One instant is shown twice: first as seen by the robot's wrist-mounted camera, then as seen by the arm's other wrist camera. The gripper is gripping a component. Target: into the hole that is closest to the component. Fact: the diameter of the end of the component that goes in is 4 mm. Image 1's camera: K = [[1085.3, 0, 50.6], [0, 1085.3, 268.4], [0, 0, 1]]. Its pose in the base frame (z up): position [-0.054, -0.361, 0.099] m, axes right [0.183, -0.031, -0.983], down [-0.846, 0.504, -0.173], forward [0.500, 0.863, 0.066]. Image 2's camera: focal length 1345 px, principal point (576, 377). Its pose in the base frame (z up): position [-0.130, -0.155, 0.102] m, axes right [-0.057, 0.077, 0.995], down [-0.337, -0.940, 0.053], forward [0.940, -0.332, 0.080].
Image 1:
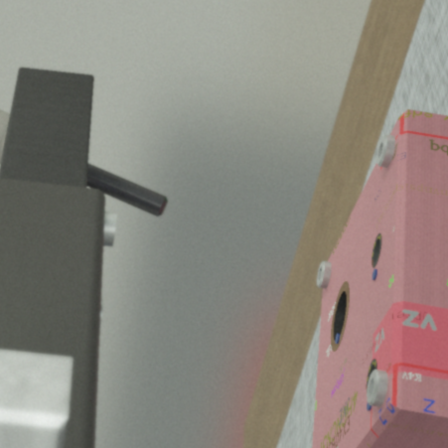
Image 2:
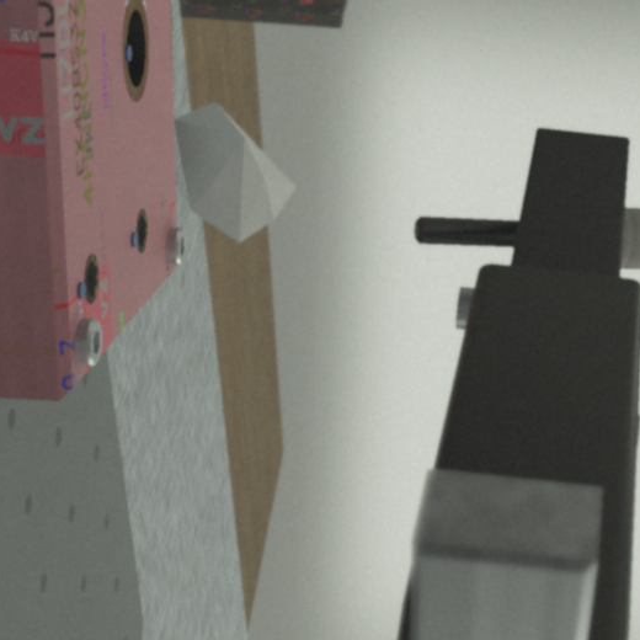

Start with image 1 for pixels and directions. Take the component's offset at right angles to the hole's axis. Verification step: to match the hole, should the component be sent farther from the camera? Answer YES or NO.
NO

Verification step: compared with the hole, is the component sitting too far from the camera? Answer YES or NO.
YES

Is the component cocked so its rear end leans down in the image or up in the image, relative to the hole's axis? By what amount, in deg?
up, 14°

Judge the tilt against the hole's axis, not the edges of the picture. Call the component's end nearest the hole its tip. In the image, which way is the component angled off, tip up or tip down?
Tip down

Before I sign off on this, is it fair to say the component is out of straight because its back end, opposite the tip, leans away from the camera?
Yes

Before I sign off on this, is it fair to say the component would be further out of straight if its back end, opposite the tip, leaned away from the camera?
Yes
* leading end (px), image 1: (165, 208)
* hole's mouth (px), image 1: (376, 250)
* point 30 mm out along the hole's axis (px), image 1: (204, 221)
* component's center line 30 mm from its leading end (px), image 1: (14, 142)
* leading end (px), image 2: (415, 229)
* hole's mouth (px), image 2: (141, 231)
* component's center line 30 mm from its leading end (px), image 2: (615, 237)
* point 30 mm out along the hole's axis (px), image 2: (362, 244)
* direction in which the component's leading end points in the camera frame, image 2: [-0.94, 0.00, -0.33]
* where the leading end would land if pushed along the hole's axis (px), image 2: (145, 213)
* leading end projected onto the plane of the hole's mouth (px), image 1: (374, 243)
